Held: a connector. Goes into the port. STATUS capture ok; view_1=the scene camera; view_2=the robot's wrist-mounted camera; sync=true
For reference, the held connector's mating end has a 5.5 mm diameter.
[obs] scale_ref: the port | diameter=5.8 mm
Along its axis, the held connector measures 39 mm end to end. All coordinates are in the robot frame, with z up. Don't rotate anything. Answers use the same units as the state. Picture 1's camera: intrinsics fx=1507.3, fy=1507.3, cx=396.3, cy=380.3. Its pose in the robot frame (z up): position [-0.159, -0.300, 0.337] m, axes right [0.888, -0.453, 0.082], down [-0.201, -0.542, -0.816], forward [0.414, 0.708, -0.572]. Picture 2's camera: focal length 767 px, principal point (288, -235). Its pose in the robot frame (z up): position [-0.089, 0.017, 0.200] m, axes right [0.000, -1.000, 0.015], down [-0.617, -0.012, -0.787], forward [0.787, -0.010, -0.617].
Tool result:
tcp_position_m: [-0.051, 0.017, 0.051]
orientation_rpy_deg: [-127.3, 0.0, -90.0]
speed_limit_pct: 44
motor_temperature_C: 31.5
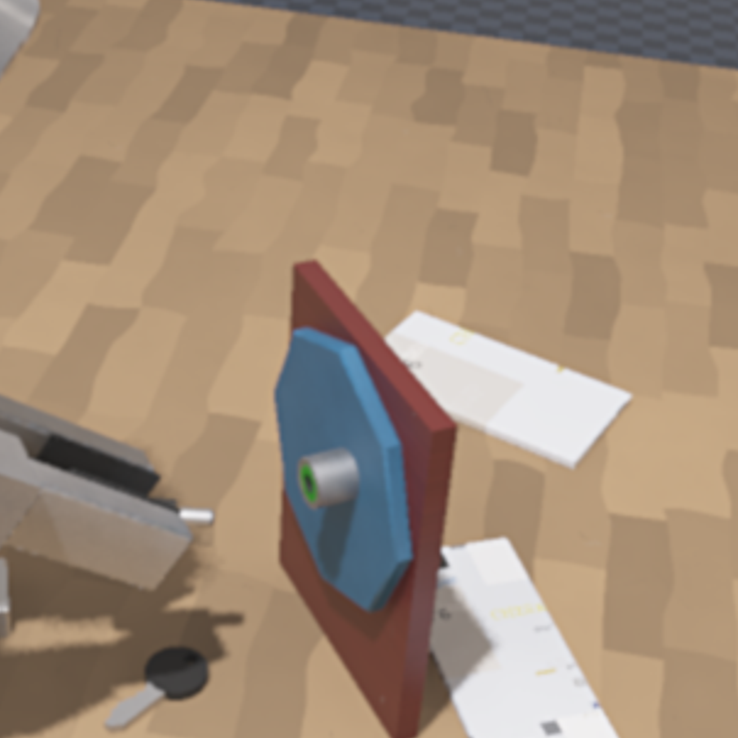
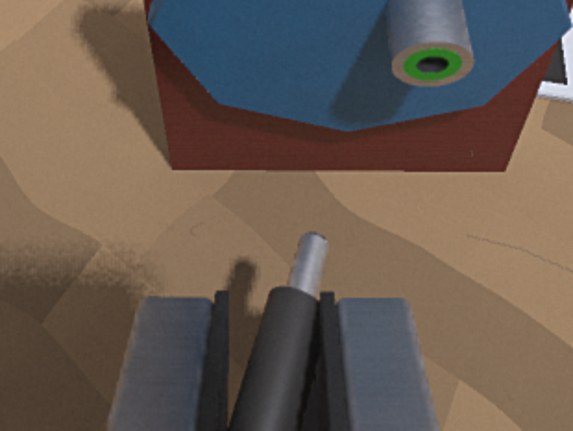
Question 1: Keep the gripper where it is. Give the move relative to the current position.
[0.000, 0.000, 0.000]
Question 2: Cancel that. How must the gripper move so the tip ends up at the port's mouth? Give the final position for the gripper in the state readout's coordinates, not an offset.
[-0.031, -0.003, 0.074]
